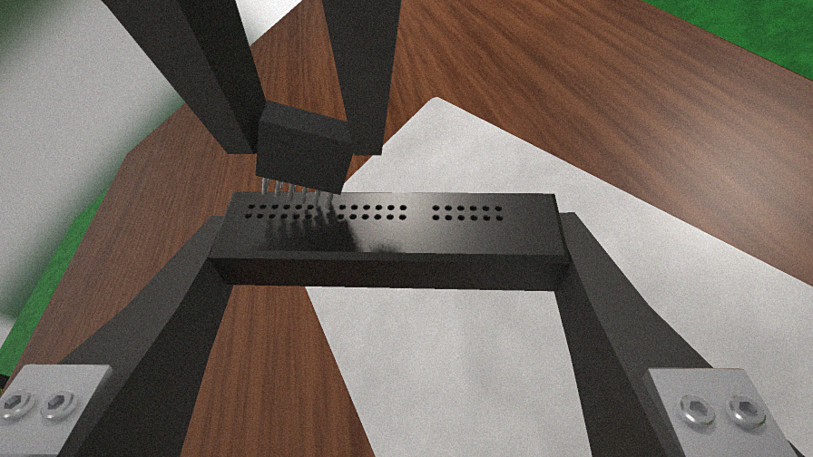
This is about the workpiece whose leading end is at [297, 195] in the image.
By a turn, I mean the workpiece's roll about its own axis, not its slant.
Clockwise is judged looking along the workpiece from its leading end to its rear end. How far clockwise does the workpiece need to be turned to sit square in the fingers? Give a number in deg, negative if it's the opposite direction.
-2.0
